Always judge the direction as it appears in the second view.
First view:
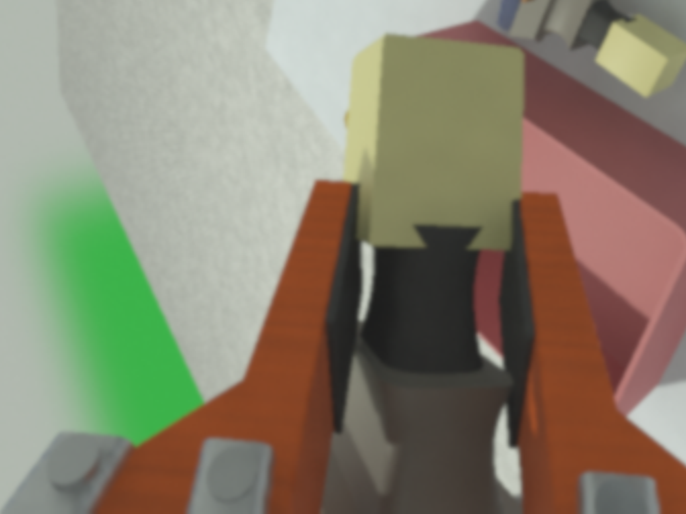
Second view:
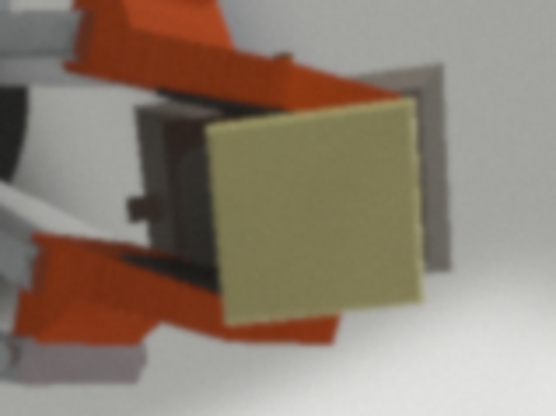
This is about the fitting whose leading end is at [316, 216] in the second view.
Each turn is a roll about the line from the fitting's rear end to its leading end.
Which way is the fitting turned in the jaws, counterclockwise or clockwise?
Counterclockwise

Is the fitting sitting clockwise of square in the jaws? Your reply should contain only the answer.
No

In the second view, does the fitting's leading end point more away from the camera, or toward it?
Toward
